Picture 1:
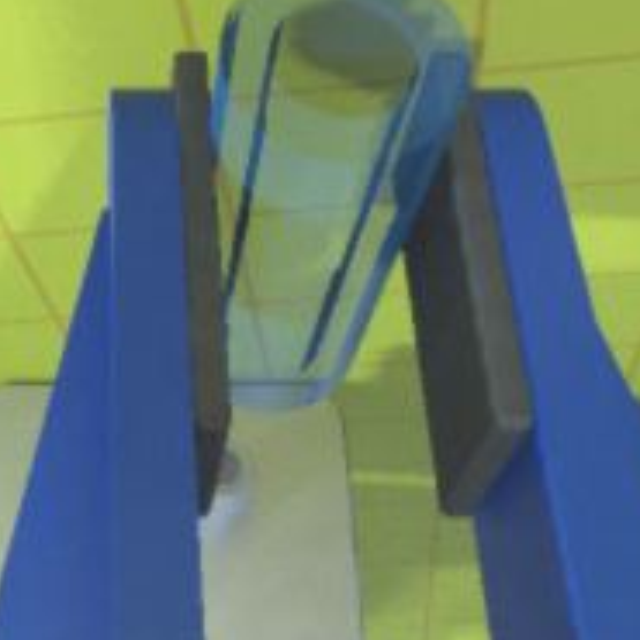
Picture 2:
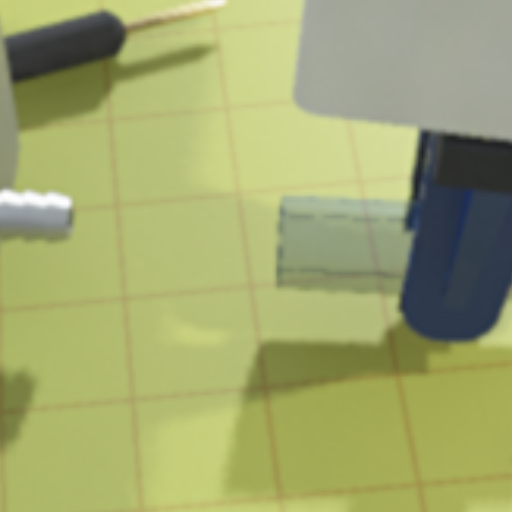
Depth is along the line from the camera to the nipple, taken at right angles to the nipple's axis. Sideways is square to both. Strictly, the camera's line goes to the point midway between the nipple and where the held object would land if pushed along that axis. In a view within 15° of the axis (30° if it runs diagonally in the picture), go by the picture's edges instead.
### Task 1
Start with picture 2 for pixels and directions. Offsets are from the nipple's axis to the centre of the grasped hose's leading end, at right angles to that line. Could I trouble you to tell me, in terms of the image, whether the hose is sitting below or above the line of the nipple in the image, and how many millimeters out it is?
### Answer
Below, 1.6 mm
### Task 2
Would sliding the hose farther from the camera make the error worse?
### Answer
Yes
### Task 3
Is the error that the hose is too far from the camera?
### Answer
Yes
